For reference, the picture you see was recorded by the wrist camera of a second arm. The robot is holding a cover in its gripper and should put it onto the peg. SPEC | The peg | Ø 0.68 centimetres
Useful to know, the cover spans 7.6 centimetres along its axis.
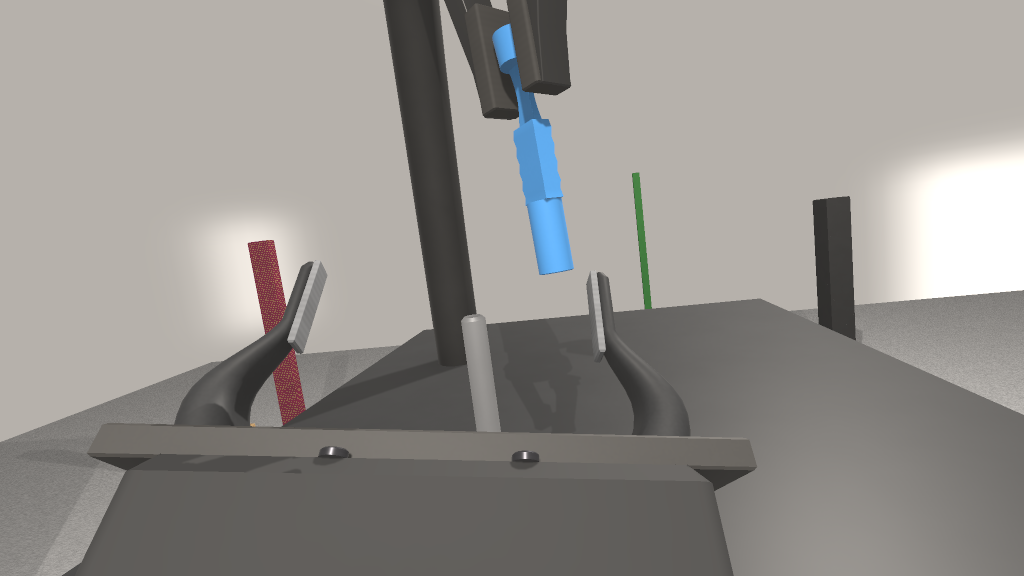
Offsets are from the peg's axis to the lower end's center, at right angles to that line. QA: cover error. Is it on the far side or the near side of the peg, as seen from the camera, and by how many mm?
Far side, 21.8 mm
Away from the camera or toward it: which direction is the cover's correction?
Toward the camera.
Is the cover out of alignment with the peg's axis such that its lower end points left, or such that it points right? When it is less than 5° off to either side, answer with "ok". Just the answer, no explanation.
ok
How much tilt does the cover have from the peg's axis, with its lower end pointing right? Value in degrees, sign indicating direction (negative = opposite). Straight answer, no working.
3.1
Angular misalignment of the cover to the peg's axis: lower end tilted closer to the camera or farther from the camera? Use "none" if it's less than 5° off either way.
none
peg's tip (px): (472, 316)
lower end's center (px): (556, 272)
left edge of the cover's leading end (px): (539, 275)
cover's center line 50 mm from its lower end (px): (529, 117)
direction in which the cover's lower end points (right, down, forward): [0.18, 0.98, 0.05]
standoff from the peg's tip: 7.0 mm
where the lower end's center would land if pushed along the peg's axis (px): (559, 293)
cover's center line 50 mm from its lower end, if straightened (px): (538, 113)
